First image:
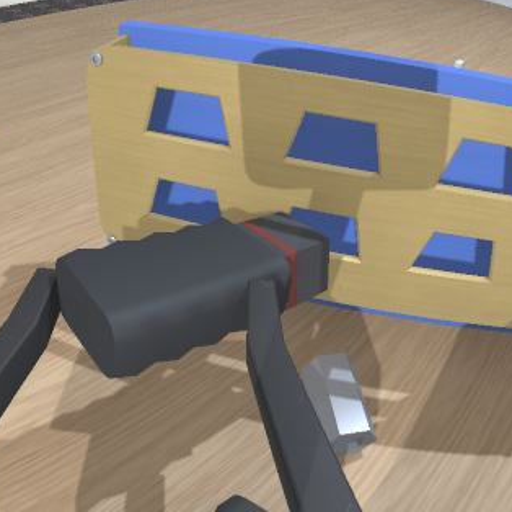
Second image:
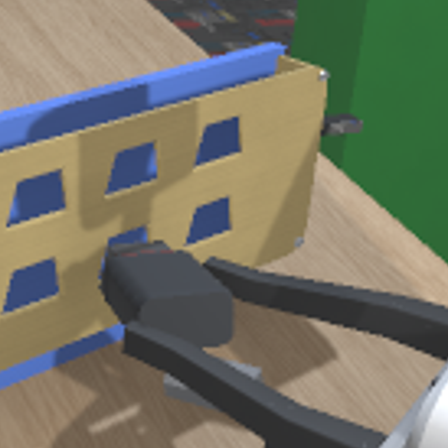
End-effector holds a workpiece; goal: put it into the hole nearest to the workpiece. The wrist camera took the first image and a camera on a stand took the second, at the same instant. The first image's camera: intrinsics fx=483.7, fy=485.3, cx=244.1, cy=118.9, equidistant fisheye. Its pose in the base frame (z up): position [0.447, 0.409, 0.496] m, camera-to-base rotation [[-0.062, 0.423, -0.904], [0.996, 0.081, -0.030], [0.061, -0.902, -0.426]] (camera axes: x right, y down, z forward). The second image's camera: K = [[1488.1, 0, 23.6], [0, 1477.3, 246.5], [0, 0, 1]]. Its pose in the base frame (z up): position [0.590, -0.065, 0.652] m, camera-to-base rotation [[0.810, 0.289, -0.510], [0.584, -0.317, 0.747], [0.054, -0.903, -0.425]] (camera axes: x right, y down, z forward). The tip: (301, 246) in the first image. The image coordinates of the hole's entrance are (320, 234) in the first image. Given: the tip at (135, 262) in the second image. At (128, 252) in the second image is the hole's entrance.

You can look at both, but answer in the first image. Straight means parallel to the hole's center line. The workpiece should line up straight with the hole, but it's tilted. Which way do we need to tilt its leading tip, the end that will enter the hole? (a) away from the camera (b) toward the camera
b
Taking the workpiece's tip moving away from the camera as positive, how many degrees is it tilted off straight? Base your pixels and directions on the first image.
11°
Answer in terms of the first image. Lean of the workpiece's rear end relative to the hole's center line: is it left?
yes
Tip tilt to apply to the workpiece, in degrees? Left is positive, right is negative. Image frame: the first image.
+34°
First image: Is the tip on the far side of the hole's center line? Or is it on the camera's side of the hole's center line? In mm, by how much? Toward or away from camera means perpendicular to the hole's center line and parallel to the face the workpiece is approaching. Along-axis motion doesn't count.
0.0 mm
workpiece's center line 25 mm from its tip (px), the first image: (251, 264)
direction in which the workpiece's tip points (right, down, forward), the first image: [0.73, -0.06, 0.68]
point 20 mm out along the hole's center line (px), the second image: (162, 268)
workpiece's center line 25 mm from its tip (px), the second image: (149, 278)
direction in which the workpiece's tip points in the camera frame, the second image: [-0.15, -0.25, 0.96]
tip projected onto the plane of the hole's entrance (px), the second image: (118, 254)
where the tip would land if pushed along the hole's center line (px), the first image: (305, 230)
